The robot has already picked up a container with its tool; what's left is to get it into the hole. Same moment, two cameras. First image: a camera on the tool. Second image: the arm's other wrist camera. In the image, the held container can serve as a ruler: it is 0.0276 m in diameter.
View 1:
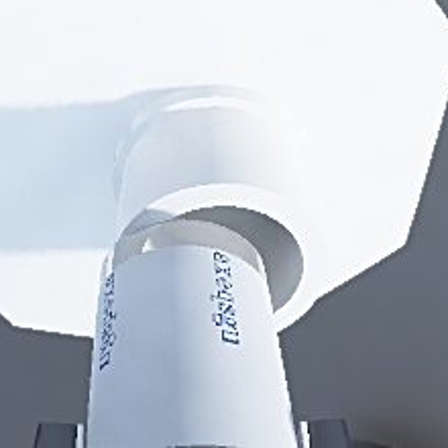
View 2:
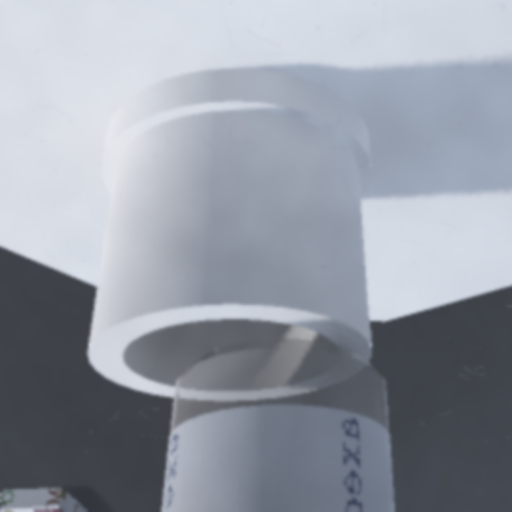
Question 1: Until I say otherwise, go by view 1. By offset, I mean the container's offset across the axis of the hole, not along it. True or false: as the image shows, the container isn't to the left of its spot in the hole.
False

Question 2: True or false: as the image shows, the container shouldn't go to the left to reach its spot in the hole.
True

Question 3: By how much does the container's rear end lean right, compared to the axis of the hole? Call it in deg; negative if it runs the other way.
1

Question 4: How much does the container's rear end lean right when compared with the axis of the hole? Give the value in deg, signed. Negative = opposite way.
1

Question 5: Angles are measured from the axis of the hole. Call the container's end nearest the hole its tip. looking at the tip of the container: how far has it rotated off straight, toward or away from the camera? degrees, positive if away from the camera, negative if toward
-2°
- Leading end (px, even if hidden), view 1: (182, 274)
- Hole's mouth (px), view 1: (220, 271)
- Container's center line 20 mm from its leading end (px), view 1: (186, 360)
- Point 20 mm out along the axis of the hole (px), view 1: (227, 352)
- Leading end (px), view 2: (281, 373)
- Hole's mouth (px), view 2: (232, 359)
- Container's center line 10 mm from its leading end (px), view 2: (280, 453)
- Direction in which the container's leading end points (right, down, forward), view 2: [-0.02, -0.75, 0.66]
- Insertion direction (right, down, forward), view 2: [-0.04, -0.78, 0.63]
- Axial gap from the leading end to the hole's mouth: 1.7 mm
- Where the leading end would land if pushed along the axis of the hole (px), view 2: (281, 360)
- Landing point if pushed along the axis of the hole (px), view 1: (182, 267)

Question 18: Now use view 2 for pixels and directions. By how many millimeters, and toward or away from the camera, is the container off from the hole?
0.9 mm away from the camera.
